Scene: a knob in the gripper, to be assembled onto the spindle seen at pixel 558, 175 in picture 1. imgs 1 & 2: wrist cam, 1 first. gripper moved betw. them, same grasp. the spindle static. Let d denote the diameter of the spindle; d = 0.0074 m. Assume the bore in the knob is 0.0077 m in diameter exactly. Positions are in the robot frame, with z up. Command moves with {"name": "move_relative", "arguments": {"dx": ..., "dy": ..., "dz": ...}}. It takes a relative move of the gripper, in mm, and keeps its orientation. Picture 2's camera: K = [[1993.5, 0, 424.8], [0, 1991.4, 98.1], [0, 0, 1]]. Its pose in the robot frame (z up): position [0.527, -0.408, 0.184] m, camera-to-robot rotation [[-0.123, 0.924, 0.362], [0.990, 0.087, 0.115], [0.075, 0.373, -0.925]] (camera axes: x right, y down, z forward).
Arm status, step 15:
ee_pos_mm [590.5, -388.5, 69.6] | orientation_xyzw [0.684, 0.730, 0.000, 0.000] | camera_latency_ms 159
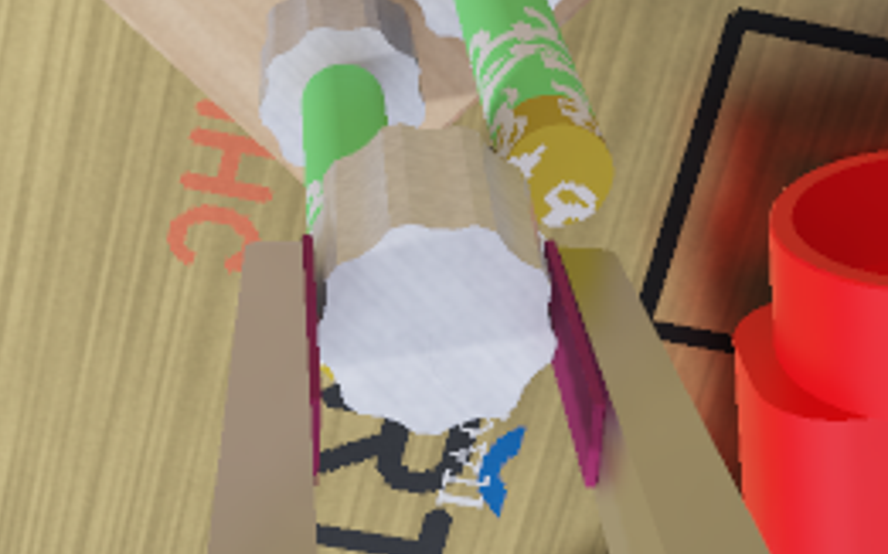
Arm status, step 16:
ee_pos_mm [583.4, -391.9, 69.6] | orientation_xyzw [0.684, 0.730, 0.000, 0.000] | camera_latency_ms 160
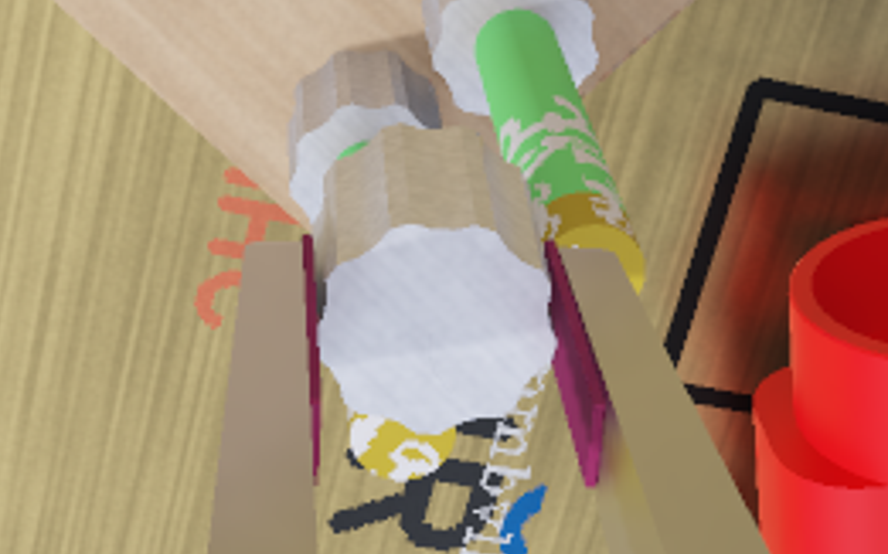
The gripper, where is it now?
[583.4, -391.9, 69.6]
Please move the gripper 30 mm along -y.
{"name": "move_relative", "arguments": {"dx": 0.0, "dy": -30.0, "dz": 0.0}}
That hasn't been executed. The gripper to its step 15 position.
{"name": "move_relative", "arguments": {"dx": 7.1, "dy": 3.4, "dz": 0.0}}
